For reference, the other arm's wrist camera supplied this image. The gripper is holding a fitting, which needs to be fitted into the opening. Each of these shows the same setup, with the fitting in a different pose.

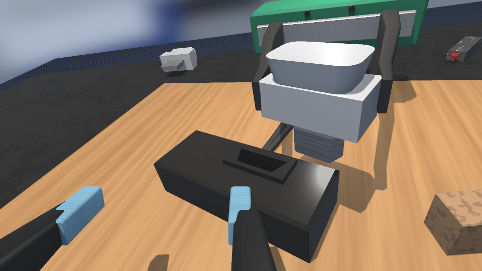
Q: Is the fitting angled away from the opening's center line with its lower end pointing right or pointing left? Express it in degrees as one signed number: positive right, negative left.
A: 0.0

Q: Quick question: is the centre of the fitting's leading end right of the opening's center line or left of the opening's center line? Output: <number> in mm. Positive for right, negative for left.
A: 33.7

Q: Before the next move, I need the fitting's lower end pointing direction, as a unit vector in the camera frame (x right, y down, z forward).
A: [0.15, 0.81, 0.56]

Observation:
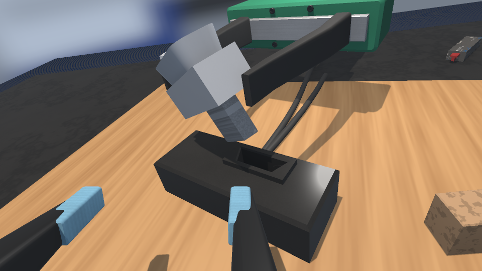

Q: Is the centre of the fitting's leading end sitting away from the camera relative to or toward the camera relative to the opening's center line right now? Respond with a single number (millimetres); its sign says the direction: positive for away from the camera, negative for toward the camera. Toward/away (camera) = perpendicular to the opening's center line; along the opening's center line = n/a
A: 7.4

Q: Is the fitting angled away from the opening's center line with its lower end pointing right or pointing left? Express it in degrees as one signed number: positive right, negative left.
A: 22.4

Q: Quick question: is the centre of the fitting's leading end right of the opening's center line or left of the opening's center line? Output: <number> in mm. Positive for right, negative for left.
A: -8.4

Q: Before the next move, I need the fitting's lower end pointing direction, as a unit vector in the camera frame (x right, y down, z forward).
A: [0.53, 0.81, 0.24]

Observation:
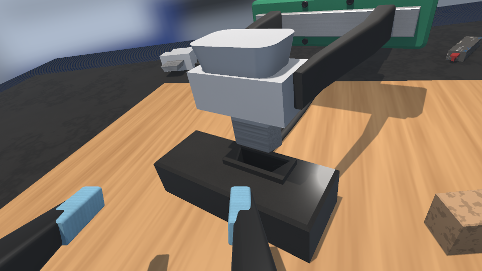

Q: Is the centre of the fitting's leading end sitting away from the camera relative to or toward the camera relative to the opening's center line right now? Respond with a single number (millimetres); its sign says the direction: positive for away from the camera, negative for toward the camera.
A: 0.0

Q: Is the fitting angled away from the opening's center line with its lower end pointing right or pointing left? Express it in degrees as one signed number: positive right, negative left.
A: 0.0

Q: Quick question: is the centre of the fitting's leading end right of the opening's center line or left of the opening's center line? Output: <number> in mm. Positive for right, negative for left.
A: 0.0

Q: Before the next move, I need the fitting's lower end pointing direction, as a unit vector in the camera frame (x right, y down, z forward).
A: [0.15, 0.81, 0.56]

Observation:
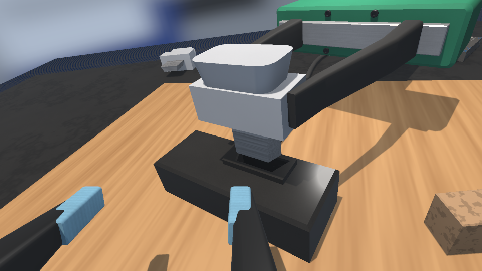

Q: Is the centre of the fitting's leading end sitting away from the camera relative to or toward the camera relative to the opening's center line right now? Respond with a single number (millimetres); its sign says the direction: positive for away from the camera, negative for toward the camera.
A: 0.3

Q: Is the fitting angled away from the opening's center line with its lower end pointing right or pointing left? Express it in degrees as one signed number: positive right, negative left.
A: 0.1

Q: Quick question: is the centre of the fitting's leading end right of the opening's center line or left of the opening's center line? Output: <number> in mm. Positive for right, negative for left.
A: -0.8

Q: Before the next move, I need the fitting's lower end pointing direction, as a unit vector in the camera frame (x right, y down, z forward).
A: [0.15, 0.81, 0.56]

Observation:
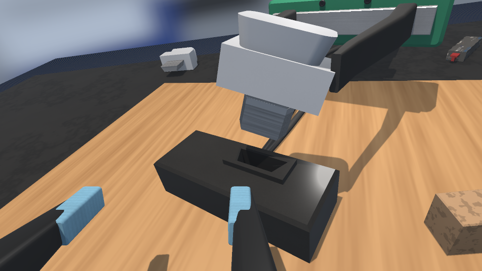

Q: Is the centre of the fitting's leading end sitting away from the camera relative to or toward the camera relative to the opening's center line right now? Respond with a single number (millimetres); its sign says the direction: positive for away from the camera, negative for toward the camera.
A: 5.5

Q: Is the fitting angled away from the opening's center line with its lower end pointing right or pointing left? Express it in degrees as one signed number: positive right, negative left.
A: -18.9

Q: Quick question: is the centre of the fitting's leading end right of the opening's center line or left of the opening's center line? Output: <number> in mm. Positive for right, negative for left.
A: 3.5

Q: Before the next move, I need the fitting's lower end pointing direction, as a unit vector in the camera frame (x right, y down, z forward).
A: [-0.18, 0.83, 0.53]

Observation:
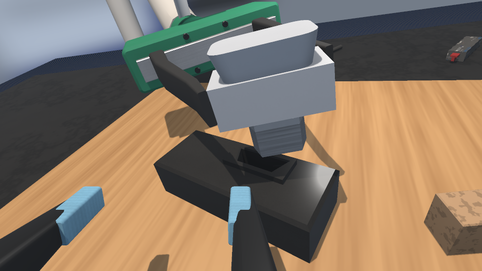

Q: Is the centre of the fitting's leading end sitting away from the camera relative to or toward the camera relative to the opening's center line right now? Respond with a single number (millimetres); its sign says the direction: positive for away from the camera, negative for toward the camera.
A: -8.3

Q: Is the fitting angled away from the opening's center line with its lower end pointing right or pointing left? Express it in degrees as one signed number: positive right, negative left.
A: 4.9

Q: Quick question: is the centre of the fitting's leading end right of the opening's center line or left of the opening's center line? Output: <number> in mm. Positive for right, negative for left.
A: 13.7

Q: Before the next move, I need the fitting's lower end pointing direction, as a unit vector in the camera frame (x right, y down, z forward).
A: [0.23, 0.82, 0.53]

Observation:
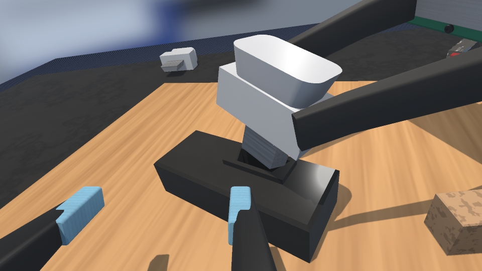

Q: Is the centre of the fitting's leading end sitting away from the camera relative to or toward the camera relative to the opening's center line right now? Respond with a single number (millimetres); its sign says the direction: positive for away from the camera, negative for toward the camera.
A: -4.1

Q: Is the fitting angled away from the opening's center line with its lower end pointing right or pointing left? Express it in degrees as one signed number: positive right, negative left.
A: -16.2

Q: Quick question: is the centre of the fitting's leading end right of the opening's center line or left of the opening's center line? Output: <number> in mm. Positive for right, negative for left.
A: 1.5

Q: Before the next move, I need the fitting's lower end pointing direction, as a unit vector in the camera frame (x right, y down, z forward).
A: [-0.13, 0.75, 0.64]

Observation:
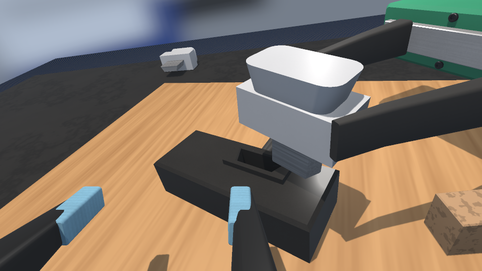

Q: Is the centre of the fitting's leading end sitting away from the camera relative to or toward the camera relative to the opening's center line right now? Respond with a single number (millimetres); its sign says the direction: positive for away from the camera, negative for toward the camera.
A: -10.0

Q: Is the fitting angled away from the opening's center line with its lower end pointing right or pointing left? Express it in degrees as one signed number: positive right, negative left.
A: -4.9

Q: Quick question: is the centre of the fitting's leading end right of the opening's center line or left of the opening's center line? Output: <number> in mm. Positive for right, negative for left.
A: 19.4

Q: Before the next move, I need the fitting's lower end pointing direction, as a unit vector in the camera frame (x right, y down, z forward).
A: [0.07, 0.78, 0.62]
